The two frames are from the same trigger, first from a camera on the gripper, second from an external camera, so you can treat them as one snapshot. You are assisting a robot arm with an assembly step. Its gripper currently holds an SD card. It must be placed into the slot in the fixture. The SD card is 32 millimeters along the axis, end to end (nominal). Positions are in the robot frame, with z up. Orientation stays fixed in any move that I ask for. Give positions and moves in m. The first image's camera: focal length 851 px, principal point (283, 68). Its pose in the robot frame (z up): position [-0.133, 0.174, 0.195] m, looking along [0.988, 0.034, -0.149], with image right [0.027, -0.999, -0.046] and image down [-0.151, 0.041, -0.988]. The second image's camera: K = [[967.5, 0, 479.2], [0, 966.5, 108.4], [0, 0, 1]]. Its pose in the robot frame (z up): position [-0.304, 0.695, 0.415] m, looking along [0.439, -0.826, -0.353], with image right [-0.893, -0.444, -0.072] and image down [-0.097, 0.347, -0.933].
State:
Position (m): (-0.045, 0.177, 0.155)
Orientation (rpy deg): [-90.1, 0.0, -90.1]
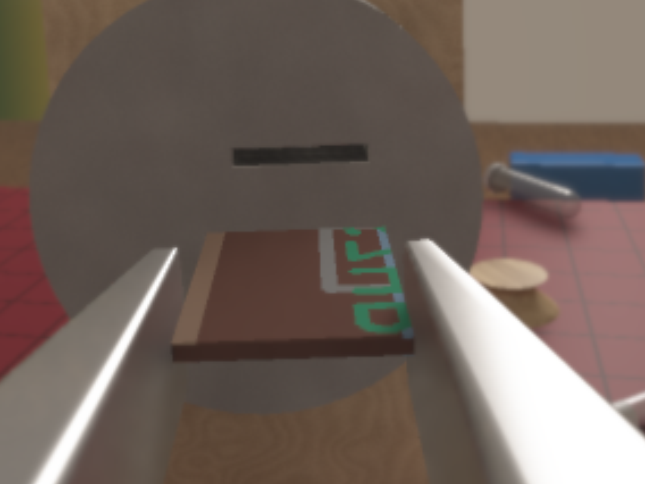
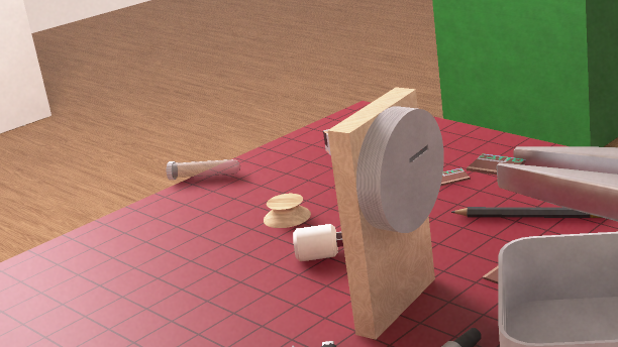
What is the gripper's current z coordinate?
0.155 m

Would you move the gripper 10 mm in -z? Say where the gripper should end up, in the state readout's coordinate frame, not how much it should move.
(-0.045, 0.177, 0.145)
